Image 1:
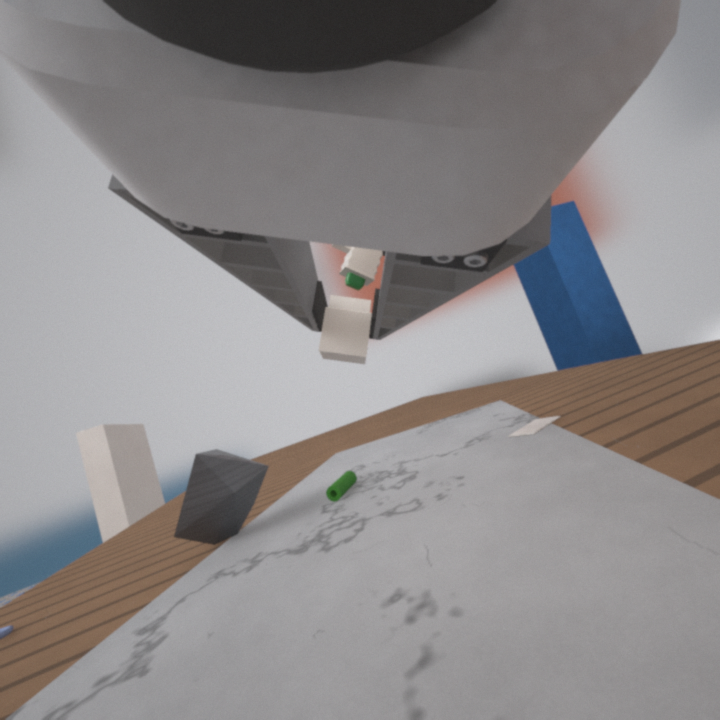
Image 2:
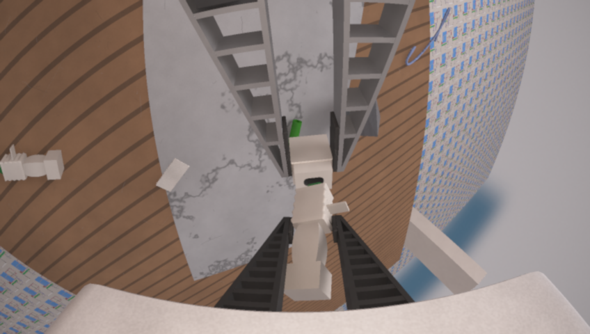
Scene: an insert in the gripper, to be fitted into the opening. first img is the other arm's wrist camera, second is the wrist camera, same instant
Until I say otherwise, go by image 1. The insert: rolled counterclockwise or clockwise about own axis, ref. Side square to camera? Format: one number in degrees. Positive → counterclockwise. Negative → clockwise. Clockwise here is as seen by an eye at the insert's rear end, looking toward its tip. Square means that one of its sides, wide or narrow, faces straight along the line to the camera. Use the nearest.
11
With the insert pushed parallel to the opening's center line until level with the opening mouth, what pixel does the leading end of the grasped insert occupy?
(351, 299)
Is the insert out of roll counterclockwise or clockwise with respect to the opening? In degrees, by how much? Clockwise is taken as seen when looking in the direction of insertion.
19° counterclockwise
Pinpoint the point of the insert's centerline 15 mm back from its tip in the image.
(360, 263)
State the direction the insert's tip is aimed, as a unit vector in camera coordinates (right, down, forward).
[-0.31, 0.94, -0.15]
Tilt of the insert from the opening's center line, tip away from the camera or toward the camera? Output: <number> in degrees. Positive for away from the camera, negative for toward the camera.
2
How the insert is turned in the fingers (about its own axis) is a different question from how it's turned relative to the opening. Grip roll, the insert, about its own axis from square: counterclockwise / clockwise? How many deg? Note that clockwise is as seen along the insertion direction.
20° counterclockwise
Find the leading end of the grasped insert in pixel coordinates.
(352, 287)
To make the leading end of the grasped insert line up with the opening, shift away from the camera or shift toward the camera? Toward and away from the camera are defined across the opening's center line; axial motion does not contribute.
Away
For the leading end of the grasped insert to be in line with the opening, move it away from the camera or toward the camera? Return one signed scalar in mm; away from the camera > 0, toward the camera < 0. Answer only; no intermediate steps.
5.1
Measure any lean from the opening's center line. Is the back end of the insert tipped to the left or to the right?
right
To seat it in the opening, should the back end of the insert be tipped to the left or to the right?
left
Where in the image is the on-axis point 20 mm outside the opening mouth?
(356, 271)
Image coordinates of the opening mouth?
(351, 302)
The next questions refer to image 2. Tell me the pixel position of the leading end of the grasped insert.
(315, 185)
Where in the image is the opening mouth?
(313, 181)
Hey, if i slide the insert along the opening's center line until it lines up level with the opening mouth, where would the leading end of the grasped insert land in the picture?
(313, 176)
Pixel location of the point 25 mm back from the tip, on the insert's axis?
(312, 221)
